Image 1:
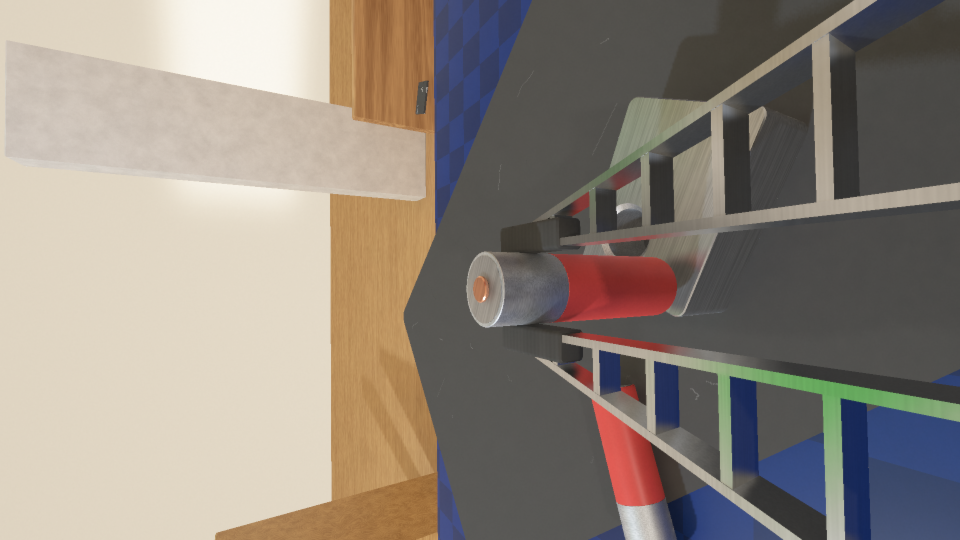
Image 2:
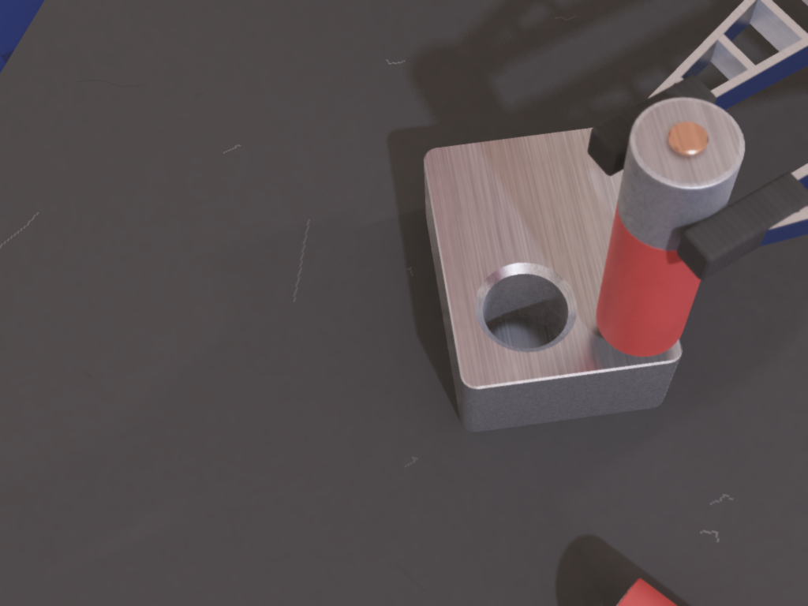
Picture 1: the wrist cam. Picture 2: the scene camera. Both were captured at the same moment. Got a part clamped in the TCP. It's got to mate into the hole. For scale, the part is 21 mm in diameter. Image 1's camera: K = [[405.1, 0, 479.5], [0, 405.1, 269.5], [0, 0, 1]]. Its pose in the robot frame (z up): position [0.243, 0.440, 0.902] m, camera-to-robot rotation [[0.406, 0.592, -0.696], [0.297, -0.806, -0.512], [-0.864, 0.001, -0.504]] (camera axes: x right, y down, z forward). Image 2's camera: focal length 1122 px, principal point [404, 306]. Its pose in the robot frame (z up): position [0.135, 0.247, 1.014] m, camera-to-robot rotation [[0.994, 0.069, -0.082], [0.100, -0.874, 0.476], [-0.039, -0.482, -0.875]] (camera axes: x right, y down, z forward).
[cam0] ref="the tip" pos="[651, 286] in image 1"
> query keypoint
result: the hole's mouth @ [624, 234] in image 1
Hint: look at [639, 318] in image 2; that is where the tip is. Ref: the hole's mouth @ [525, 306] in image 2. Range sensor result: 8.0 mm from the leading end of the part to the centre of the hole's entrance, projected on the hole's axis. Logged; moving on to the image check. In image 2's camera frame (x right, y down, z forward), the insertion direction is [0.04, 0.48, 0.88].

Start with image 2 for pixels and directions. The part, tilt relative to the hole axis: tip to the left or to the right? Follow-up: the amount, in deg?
1 deg right
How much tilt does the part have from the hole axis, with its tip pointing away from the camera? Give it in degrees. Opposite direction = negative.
0
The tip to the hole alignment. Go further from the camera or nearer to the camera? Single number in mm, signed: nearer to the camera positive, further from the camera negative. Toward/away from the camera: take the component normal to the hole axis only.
-1
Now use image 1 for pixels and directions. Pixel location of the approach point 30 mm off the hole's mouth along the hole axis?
[569, 231]
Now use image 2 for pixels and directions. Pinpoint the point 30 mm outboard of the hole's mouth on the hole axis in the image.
[533, 243]
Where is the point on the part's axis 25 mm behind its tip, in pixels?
[654, 264]
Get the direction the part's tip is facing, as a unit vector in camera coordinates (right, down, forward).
[0.06, 0.48, 0.88]
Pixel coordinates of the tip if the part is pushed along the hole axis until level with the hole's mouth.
[635, 333]
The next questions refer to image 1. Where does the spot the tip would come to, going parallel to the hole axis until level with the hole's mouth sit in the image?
[665, 285]
